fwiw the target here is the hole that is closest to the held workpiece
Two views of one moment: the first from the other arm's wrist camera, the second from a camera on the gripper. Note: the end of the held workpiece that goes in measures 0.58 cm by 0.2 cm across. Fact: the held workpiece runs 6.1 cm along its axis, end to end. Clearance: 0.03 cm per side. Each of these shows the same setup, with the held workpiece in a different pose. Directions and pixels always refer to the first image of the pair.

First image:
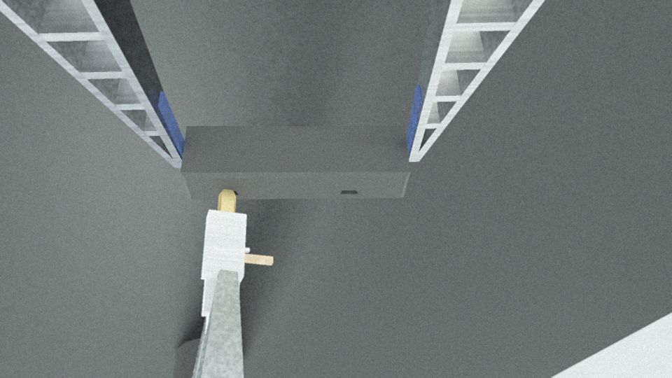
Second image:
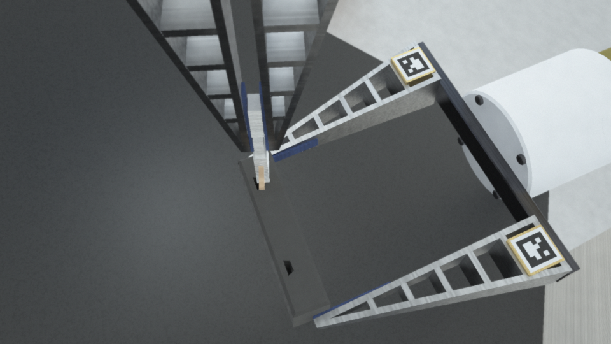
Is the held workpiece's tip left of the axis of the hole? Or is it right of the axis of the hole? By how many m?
left, 0.0004 m
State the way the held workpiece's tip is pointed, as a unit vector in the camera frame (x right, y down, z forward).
[-0.05, -0.84, 0.54]

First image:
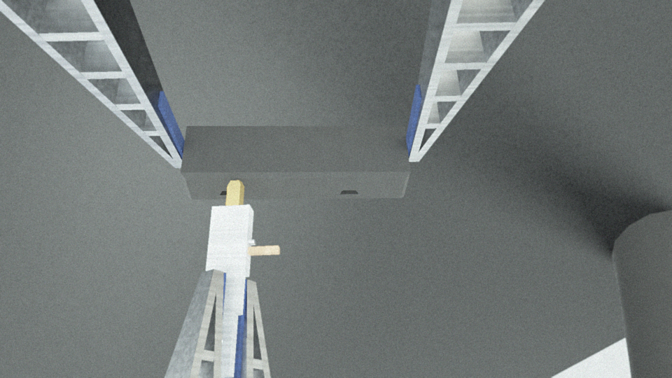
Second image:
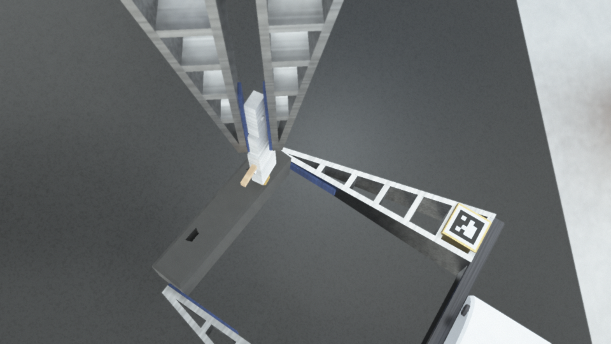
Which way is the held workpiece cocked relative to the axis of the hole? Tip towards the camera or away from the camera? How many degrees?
towards, 7.2°
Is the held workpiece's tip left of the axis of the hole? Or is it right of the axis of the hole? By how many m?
right, 0.0017 m
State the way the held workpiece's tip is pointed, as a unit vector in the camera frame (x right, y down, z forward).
[0.00, -0.90, 0.43]

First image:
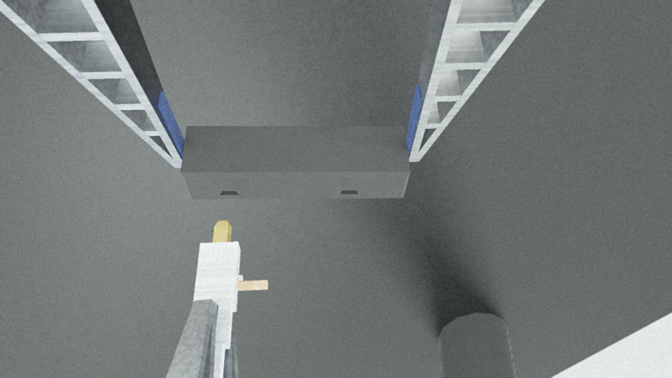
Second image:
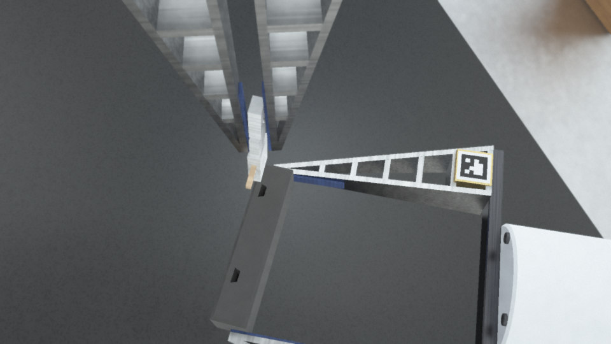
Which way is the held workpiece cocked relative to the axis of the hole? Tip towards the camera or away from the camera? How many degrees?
away, 5.0°
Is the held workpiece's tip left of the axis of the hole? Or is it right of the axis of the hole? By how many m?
left, 0.0013 m
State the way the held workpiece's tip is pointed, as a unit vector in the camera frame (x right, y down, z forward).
[-0.05, -0.79, 0.61]

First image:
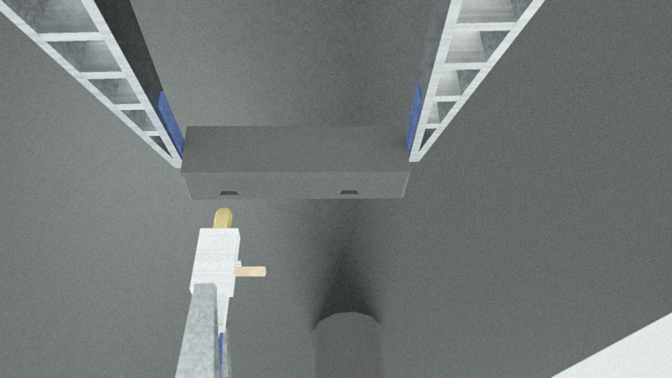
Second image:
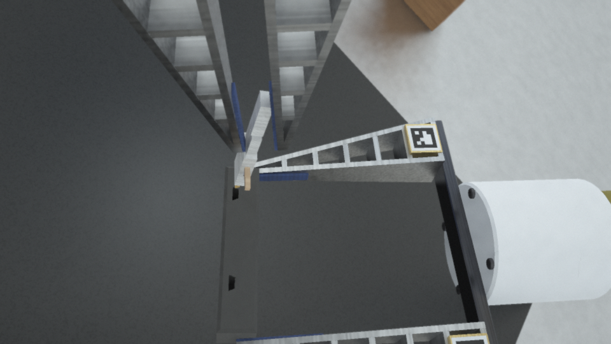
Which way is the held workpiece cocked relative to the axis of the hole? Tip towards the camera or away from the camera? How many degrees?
away, 6.9°
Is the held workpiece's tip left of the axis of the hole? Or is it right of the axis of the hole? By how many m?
left, 0.0013 m
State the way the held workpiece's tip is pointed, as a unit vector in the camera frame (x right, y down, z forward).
[-0.01, -0.77, 0.64]

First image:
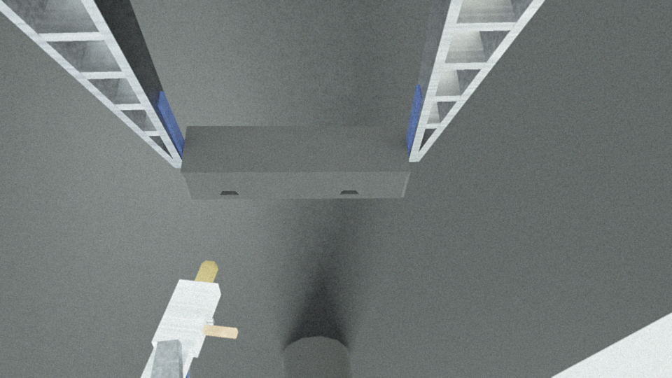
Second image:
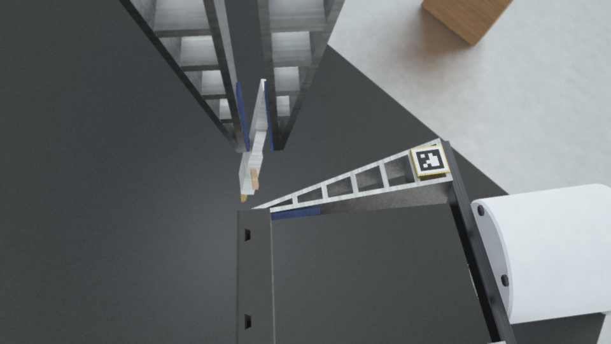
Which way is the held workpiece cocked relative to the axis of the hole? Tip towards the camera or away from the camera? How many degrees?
away, 12.6°
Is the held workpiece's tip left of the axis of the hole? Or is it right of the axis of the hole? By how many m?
left, 0.0042 m
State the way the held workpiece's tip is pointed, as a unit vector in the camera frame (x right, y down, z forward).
[0.15, -0.67, 0.73]
